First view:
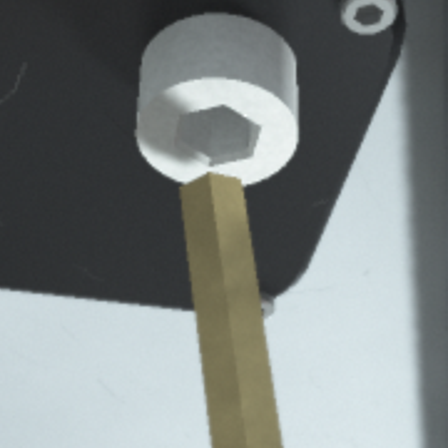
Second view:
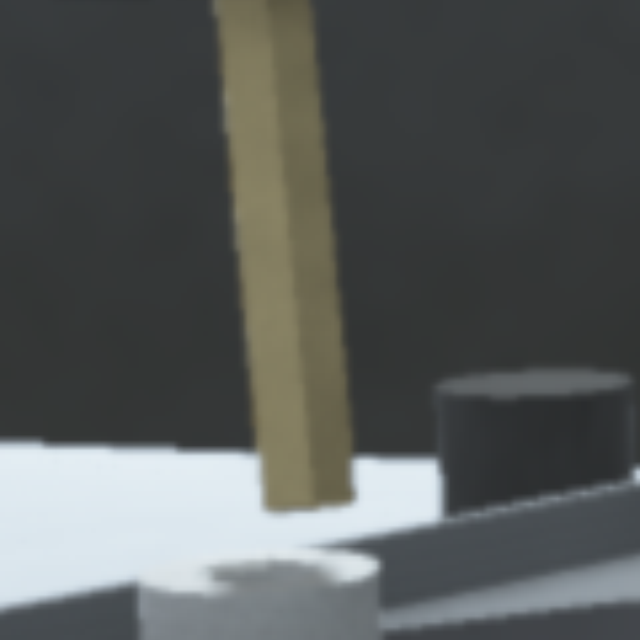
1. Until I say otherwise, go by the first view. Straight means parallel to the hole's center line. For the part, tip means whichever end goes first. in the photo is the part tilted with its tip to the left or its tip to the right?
left

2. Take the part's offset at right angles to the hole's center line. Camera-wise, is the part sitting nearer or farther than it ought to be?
farther

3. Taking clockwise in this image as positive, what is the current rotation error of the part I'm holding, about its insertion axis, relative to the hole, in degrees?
-14°
